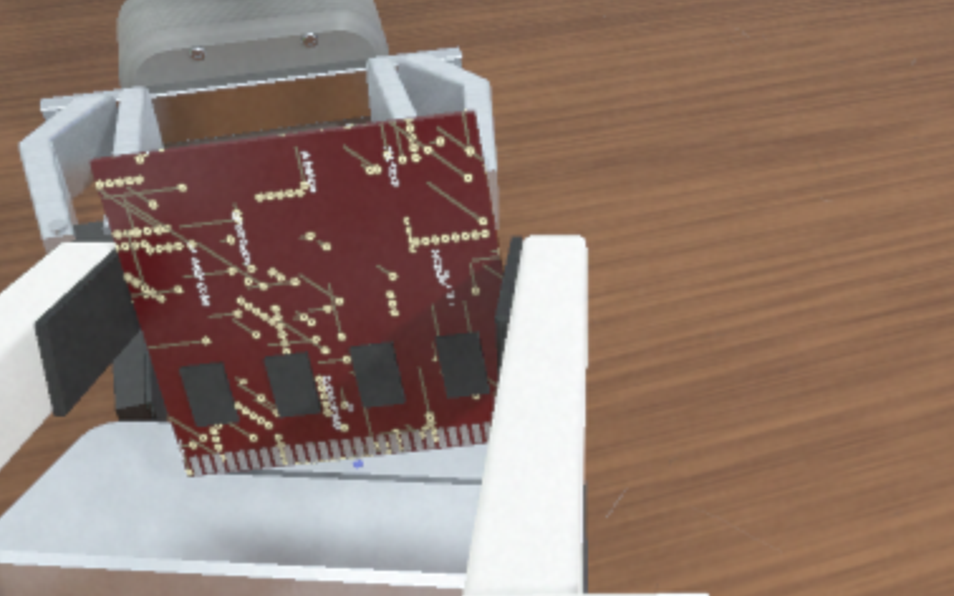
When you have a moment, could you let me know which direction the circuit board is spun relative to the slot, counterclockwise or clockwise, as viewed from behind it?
Counterclockwise
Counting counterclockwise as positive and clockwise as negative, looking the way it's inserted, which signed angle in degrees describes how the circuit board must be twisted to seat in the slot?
-5.6°
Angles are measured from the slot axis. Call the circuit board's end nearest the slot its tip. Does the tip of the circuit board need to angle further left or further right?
Further left
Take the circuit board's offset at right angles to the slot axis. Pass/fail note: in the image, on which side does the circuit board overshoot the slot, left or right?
Right
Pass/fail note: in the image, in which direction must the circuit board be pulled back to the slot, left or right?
Left
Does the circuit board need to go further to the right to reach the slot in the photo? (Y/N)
N
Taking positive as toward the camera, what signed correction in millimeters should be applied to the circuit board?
-10 mm
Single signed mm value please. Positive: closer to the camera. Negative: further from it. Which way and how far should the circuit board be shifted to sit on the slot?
-10
